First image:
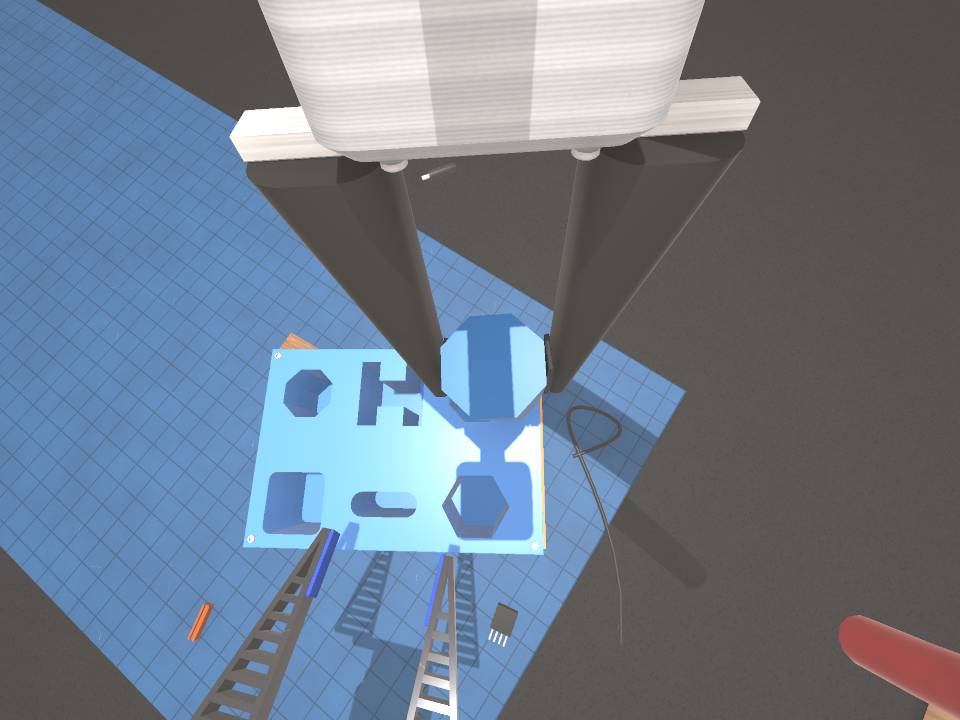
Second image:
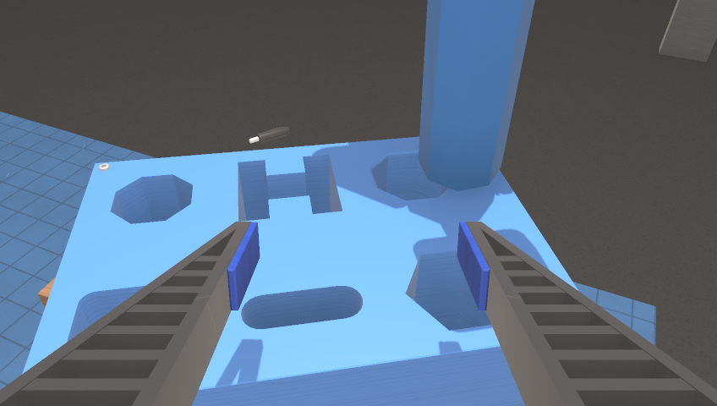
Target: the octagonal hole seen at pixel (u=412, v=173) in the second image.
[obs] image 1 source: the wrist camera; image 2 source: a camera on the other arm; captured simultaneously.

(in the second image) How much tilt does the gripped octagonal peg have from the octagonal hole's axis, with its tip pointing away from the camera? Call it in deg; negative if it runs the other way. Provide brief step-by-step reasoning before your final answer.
If it were straight, the gripped octagonal peg would be seen about 56° from end-on
It's seen about 49° from end-on
Its top leans 56 - 49 = 7° towards the camera, so its tip points away from the camera
Answer: 7
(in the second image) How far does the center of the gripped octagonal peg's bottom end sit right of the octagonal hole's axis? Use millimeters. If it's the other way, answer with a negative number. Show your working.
Tip at [459, 163], octagonal hole at [412, 173]
Gap along the axis ≈ 4.0 mm
Pushed straight in, it lands at [458, 169]
Its miss has a component of 44.7 px right
Scale that way ≈ 2.06 px/mm
Offset = 44.7 / 2.06 = 21.7 mm
Answer: 21.7
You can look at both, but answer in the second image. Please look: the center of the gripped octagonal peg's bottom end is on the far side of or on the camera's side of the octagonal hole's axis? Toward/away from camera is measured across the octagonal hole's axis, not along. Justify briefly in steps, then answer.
Tip at [459, 163], octagonal hole at [412, 173]
Gap along the axis ≈ 4.0 mm
Pushed straight in, it lands at [458, 169]
Its miss has a component of 9.4 px away from the camera
Scale that way ≈ 1.17 px/mm
Offset = 9.4 / 1.17 = 8.0 mm
Answer: Far side
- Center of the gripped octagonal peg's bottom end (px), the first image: [510, 392]
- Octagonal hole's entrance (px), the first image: [477, 393]
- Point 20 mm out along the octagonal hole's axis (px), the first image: [475, 388]
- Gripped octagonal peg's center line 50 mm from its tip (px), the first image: [506, 386]
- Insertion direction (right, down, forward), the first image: [0.05, 0.25, 0.97]
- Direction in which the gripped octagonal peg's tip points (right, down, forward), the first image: [0.12, 0.15, 0.98]
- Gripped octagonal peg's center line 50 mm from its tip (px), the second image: [470, 73]
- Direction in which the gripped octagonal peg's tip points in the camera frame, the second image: [0.03, 0.70, 0.71]
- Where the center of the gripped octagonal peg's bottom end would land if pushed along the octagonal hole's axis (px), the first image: [510, 393]
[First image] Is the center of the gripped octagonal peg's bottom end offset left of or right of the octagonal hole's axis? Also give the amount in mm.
Right, 23.1 mm
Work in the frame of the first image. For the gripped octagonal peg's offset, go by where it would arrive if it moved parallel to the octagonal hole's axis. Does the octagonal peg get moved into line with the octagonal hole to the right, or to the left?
left
